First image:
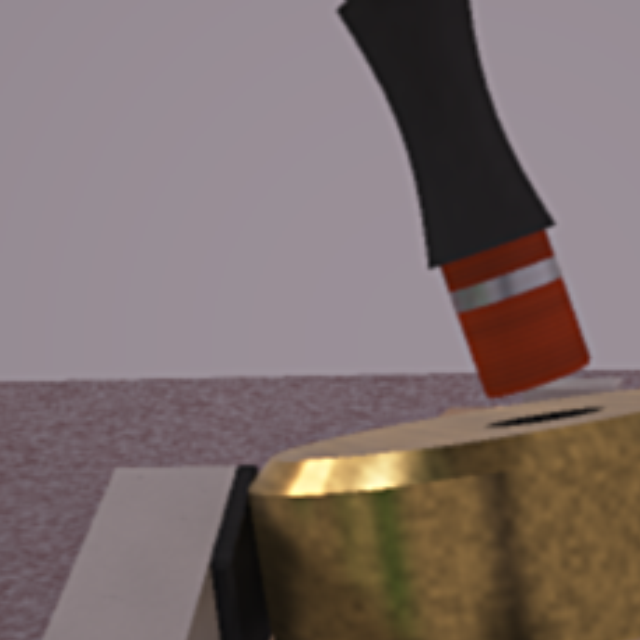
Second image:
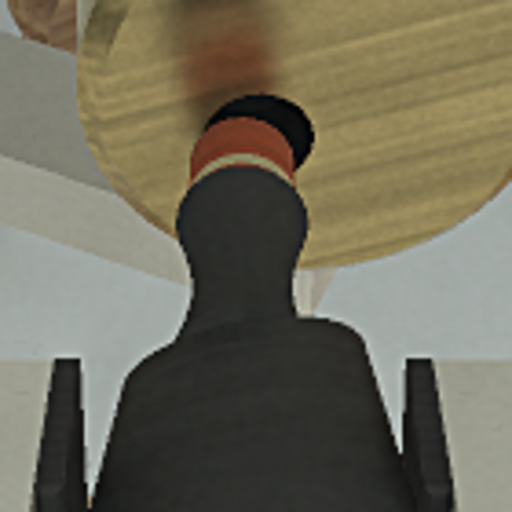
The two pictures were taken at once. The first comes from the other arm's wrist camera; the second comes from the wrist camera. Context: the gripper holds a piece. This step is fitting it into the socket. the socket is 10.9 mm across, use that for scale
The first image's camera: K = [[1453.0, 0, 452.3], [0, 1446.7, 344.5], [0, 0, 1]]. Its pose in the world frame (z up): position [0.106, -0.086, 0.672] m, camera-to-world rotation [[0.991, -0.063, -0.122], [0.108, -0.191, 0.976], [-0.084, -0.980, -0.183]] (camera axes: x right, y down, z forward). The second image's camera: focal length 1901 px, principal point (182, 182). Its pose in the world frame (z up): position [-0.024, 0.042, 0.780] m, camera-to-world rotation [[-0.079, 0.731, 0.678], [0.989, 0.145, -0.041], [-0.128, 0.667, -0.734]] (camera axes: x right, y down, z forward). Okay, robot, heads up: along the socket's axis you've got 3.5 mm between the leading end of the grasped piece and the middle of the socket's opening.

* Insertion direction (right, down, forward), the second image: [-0.04, -0.61, 0.79]
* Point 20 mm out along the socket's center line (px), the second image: (274, 273)
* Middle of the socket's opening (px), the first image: (544, 417)
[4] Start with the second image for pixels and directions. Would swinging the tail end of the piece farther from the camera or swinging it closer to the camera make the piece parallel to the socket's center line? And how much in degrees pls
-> Farther, 11°
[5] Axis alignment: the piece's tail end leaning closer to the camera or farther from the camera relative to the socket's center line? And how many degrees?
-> Closer, 11°
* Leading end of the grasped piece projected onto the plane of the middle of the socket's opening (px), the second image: (239, 140)
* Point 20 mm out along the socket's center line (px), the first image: (509, 197)
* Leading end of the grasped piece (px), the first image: (539, 380)
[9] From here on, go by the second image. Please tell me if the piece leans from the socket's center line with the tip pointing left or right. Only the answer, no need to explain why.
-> Right
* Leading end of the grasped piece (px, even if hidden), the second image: (241, 162)
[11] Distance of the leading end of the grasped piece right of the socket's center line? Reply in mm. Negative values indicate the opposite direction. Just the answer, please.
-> -1.8
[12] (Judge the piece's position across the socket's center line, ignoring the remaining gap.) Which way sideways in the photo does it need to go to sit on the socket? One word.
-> right
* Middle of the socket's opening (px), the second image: (257, 140)
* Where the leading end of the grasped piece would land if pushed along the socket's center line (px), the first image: (545, 418)
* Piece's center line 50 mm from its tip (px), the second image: (242, 474)
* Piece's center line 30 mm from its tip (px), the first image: (425, 57)
